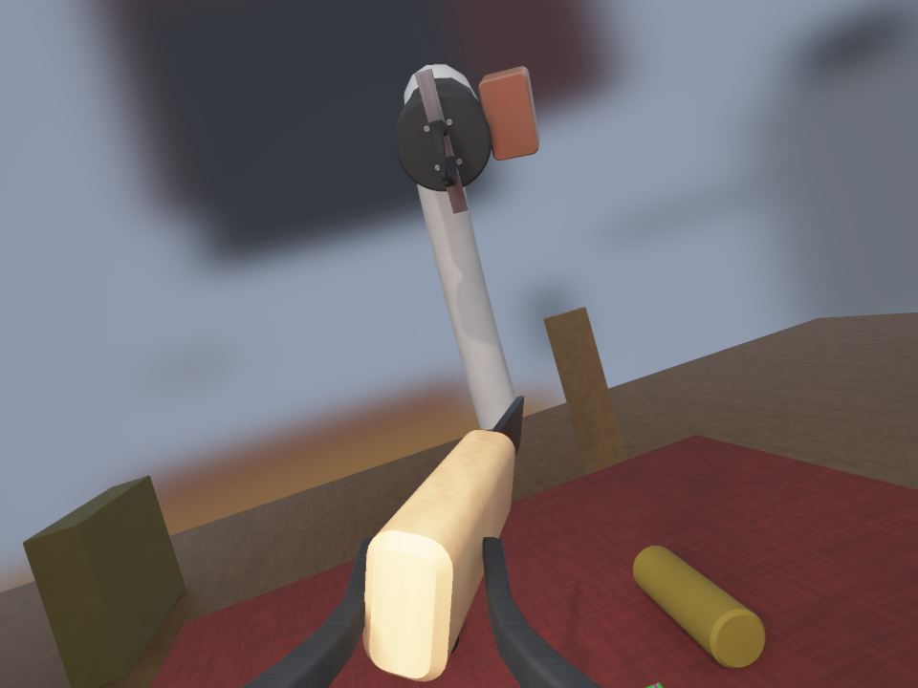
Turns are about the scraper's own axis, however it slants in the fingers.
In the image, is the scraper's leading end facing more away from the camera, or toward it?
away
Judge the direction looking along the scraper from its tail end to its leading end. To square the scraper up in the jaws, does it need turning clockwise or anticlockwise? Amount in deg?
anticlockwise, 4°
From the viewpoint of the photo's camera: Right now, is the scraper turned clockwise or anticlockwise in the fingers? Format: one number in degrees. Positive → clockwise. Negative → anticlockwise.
4
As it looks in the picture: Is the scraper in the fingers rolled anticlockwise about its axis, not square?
no
